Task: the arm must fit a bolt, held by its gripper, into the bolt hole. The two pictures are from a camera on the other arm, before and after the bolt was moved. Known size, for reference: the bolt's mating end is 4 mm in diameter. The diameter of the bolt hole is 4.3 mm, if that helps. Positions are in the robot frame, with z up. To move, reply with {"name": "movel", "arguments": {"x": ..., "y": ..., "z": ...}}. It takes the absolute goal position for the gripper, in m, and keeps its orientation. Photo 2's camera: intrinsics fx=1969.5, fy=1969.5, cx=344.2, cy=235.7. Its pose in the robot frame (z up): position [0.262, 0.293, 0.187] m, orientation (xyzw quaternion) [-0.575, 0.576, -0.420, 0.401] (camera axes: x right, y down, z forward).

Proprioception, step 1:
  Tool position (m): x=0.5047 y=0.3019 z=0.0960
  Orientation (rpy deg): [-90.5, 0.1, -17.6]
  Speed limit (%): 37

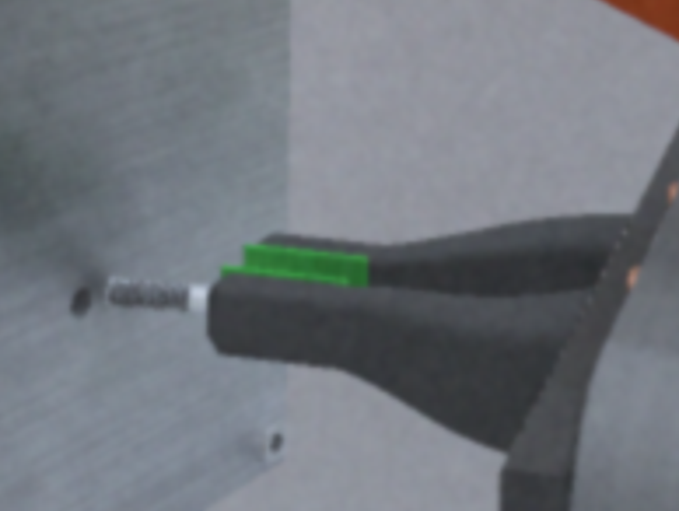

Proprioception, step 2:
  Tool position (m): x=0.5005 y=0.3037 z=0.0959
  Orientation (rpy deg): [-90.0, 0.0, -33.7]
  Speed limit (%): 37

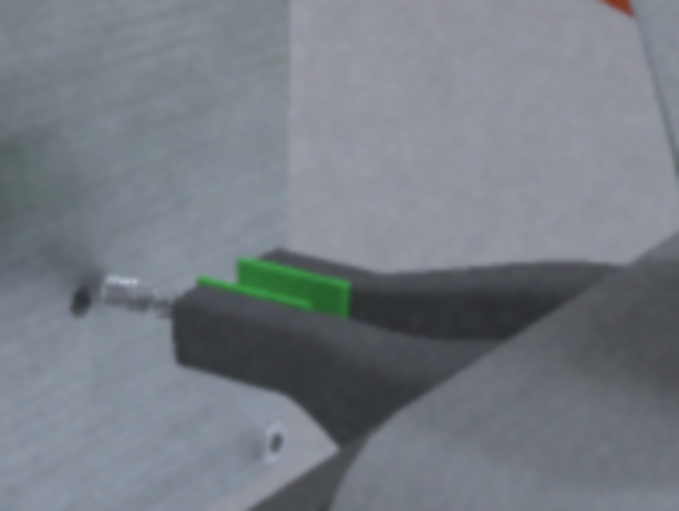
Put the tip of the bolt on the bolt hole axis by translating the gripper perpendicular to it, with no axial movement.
{"name": "movel", "arguments": {"x": 0.4963, "y": 0.3065, "z": 0.0957}}
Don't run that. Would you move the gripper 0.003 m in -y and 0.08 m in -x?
{"name": "movel", "arguments": {"x": 0.4205, "y": 0.3007, "z": 0.0959}}
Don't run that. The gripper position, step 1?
x=0.5047 y=0.3019 z=0.0960
